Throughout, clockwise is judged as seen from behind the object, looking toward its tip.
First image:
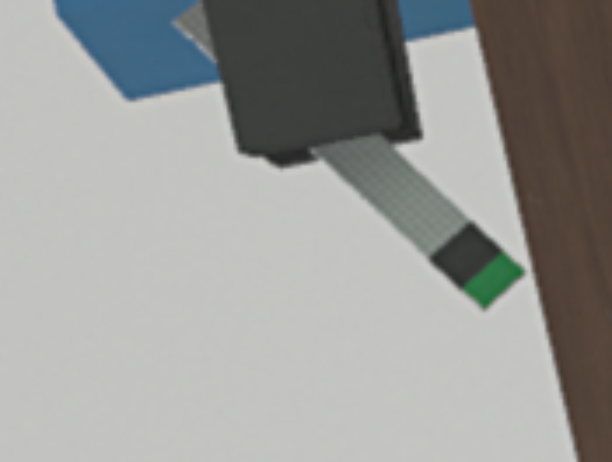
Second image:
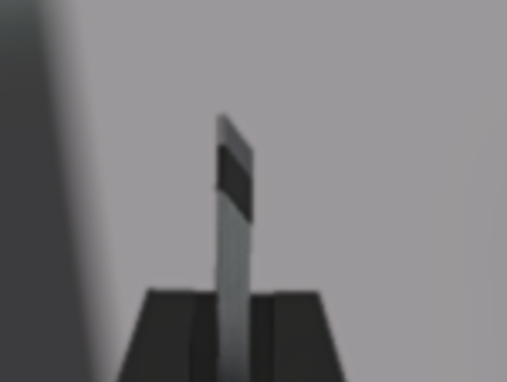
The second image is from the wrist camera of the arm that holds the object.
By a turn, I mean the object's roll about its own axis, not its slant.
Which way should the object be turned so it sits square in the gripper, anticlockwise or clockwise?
clockwise
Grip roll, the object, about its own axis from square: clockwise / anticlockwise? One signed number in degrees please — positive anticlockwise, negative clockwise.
+24
